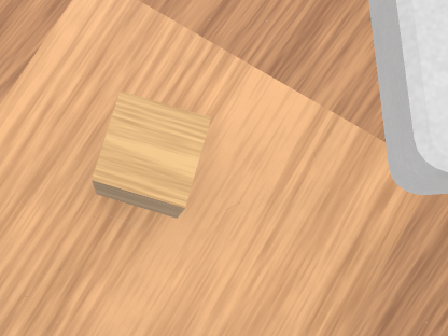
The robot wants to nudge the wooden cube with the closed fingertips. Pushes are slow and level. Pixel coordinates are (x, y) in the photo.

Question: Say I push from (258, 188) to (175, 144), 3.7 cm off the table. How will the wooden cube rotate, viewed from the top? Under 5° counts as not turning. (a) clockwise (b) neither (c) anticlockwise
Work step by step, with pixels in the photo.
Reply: In the photo, it goes mostly left.
The center of mass is at (150, 158).
The push's line passes above the center of mass.
Pushing left, above the center of mass, turns it counterclockwise.
Answer: c
